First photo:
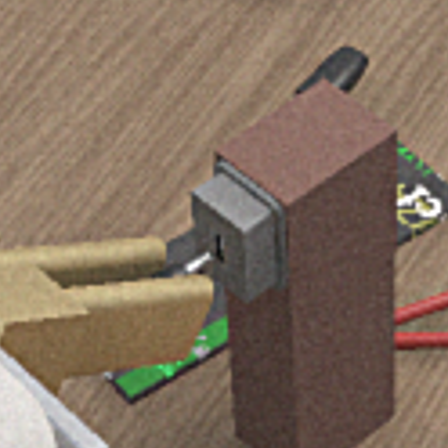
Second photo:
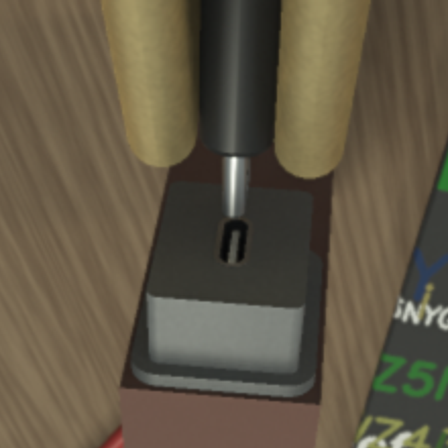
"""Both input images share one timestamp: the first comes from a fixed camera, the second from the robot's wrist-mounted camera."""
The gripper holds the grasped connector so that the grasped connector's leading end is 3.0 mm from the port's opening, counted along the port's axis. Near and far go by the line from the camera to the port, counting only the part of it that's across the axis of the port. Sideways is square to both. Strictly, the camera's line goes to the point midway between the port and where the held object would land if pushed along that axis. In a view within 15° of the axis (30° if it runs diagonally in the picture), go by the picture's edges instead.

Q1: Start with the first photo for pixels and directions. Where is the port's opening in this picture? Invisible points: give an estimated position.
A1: (219, 247)

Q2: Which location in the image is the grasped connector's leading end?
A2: (209, 266)

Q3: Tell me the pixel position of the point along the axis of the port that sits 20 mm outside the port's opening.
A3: (145, 298)

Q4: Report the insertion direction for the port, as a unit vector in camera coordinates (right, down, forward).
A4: [0.74, -0.48, 0.46]

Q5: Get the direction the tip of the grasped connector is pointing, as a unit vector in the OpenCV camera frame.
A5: [0.74, -0.48, 0.46]

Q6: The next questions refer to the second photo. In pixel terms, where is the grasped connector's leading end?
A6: (235, 197)

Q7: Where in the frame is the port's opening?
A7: (233, 241)

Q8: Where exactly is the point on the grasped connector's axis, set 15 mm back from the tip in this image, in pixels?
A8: (242, 41)

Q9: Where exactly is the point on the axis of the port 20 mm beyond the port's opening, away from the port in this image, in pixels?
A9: (242, 33)

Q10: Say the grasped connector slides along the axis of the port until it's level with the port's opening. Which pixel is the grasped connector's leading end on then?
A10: (234, 225)

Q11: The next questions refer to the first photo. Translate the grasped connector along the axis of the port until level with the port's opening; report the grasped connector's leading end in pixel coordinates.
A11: (220, 258)

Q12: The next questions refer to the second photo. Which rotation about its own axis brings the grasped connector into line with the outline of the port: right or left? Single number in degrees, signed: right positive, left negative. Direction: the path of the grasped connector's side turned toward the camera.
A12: 0

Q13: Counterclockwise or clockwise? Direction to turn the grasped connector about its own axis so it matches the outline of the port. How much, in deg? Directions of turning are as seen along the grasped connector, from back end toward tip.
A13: 0 degrees

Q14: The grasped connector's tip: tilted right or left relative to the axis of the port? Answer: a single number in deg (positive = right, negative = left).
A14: 0

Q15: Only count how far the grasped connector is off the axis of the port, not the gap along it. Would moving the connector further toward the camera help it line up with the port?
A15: Yes

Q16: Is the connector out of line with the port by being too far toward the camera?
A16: No
